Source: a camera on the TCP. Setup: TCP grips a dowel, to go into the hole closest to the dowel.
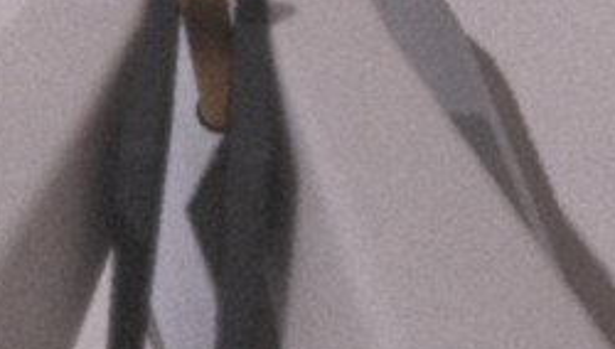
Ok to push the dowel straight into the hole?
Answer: Yes. It's lined up and straight, so slide it straight in.
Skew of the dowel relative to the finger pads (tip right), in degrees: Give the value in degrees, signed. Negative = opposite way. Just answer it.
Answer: 4
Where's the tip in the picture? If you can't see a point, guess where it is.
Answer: [220, 107]
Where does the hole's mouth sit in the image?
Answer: [220, 109]
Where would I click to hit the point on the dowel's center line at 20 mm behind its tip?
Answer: [212, 56]
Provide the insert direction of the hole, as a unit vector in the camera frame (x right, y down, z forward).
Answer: [0.06, 0.39, 0.92]
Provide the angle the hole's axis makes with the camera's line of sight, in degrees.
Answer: 13
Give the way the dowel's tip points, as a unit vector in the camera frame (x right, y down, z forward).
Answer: [0.05, 0.39, 0.92]
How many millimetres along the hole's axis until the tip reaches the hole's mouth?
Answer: Hard to tell from nearly end-on: about 0 to 10 mm. A side view would help.
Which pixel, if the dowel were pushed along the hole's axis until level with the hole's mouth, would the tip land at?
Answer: [220, 107]
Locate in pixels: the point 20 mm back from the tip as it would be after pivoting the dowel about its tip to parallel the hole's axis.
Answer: [211, 56]
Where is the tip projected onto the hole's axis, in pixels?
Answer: [220, 108]
